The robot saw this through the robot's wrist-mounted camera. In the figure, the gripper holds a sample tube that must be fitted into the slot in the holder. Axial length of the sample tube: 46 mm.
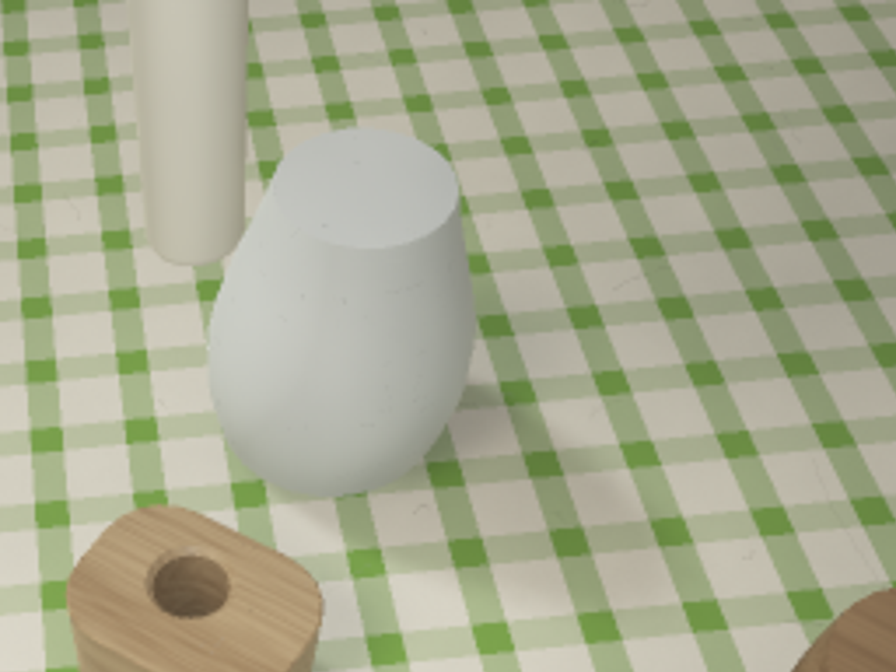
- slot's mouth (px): (191, 582)
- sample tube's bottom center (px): (194, 237)
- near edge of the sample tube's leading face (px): (194, 266)
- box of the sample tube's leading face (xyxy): [150, 209, 239, 266]
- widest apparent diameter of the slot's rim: 78 px
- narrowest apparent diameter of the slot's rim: 63 px
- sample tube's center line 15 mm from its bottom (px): (189, 78)
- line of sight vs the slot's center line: 38.2°
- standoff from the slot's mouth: 59 mm
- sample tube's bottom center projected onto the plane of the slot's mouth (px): (192, 586)
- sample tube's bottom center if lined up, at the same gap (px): (193, 232)
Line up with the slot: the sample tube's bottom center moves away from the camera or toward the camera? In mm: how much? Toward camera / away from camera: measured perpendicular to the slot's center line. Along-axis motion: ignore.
away, 1 mm
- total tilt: 3.0°
